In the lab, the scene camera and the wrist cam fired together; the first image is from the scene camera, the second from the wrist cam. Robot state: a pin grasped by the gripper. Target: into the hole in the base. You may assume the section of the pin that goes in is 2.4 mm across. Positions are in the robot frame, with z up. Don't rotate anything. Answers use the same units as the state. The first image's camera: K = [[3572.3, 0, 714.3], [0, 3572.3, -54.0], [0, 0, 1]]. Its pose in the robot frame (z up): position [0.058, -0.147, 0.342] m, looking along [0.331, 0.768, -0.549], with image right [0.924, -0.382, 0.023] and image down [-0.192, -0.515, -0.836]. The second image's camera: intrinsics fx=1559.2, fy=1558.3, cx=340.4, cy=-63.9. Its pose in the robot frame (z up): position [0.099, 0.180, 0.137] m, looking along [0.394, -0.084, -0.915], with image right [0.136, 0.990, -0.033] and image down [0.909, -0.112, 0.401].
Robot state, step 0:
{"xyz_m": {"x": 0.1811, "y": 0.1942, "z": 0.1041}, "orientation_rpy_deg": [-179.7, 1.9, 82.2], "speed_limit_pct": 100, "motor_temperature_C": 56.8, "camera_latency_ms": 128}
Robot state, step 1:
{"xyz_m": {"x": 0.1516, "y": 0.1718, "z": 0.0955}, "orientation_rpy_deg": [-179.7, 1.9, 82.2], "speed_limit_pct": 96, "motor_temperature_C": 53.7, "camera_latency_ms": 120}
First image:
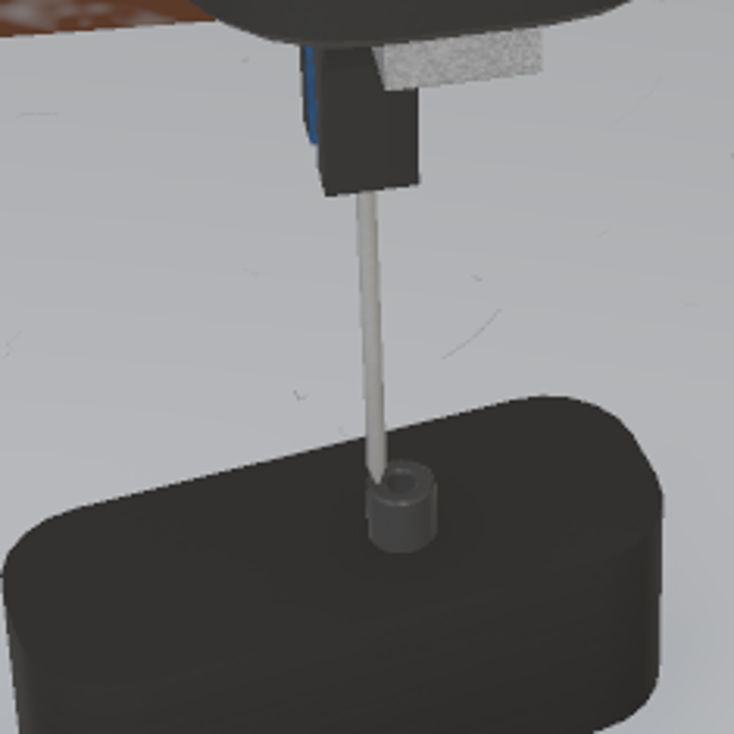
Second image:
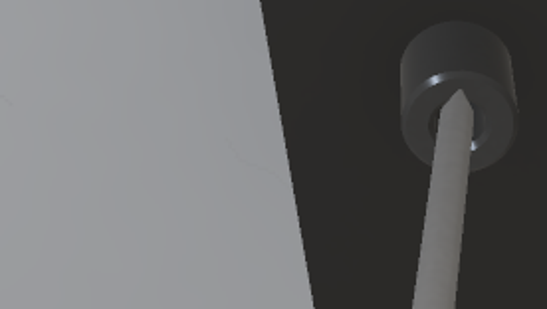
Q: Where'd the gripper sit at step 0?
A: {"x": 0.1811, "y": 0.1942, "z": 0.1041}

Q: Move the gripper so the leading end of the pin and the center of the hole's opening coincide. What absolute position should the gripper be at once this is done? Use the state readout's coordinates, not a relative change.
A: {"x": 0.1545, "y": 0.1715, "z": 0.0953}
